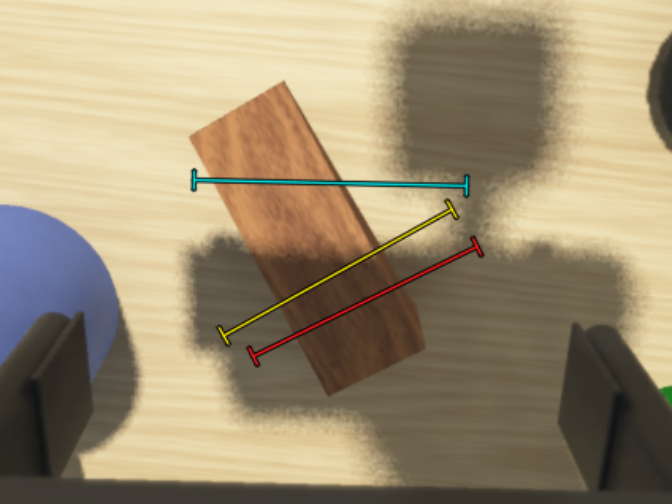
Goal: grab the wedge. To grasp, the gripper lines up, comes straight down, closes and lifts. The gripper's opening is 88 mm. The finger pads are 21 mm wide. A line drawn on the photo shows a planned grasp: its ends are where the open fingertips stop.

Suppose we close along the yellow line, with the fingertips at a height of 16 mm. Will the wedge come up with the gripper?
Yes
